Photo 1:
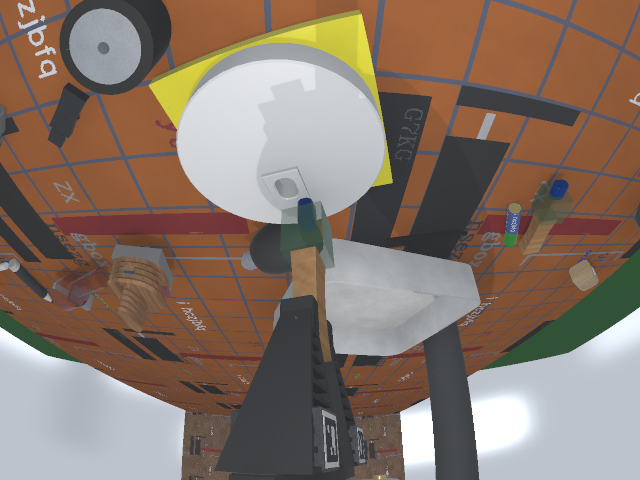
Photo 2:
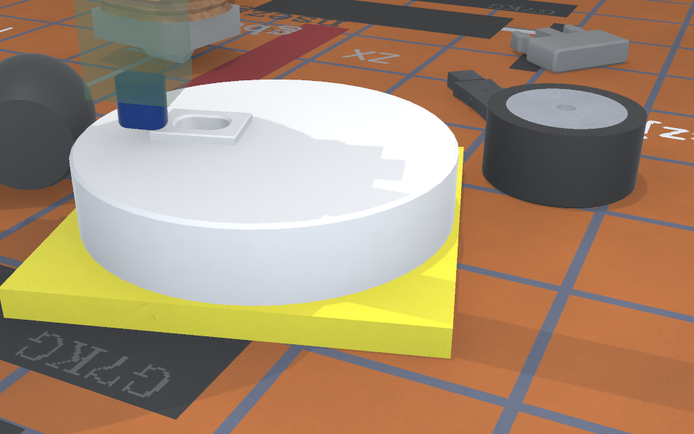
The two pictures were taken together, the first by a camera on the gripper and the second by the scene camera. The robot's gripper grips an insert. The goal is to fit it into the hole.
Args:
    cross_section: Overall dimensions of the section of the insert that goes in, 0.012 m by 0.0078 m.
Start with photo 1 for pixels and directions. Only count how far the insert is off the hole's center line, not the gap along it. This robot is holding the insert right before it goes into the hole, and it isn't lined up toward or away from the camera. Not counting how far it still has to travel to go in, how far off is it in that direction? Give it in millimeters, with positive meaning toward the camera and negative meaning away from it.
-10.4 mm
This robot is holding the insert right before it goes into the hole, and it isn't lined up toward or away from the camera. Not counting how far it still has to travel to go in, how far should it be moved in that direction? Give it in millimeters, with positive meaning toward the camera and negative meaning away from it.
+10.4 mm
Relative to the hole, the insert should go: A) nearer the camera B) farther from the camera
A
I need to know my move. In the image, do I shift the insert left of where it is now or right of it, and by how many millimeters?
Left of it, 10.1 mm
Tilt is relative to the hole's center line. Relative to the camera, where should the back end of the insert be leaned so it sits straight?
Away from the camera
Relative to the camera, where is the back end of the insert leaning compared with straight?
Toward the camera
